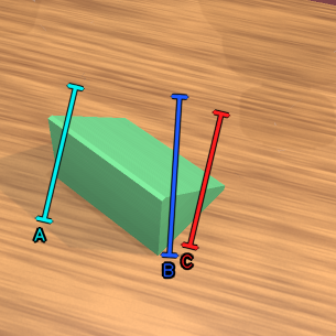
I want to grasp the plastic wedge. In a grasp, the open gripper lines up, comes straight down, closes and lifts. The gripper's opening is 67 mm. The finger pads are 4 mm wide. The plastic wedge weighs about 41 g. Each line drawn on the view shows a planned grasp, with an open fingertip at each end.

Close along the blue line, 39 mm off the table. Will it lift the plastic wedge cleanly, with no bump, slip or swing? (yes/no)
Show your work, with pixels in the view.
Open fingertips: (169, 255) and (179, 96)
Way in: clear.
Between the pads: nothing. They close 3 mm short of it.
Answer: no
